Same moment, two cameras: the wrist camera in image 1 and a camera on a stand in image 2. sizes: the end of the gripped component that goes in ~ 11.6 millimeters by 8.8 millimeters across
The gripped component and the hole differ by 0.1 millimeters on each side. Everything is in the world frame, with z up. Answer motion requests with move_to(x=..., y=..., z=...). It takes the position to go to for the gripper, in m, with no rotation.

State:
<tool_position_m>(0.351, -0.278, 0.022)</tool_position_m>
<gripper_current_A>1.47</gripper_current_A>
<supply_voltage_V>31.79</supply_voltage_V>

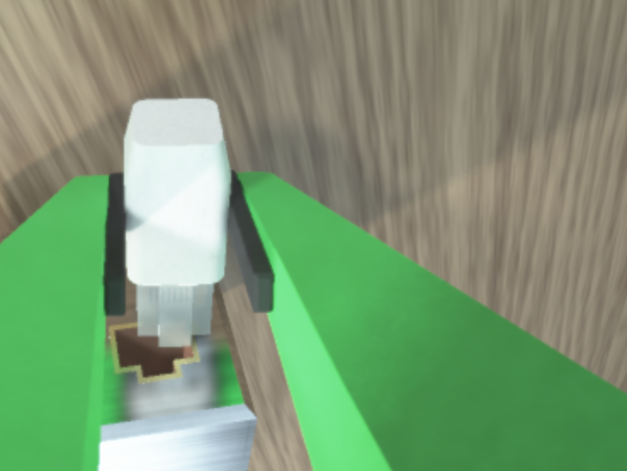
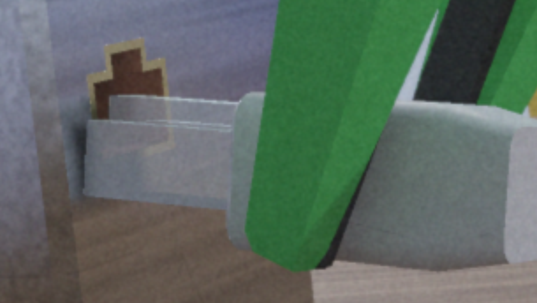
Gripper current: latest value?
1.47 A
